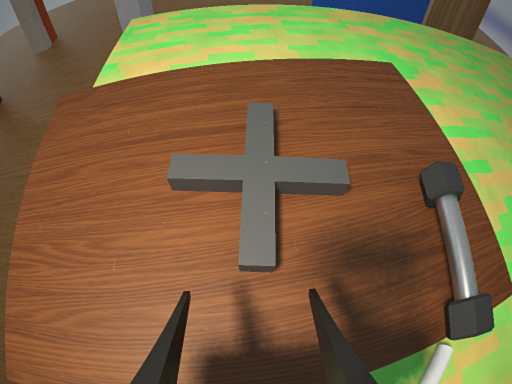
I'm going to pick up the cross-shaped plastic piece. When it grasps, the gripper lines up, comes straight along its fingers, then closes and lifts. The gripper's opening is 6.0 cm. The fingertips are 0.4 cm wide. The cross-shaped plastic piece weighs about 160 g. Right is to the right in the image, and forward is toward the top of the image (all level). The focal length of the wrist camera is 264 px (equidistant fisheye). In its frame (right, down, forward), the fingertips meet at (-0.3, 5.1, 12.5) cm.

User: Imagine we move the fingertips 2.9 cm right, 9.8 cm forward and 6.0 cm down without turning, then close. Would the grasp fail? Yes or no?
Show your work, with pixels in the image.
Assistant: Open fingertips: (249, 188) and (318, 187)
Their height above the table: 1.7 cm
Way in: a finger hits the cross-shaped plastic piece at (247, 193).
Answer: Yes

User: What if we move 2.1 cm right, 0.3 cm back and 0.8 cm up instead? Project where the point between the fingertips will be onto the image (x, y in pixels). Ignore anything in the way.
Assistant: (294, 296)

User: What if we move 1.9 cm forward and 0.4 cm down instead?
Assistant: (249, 260)
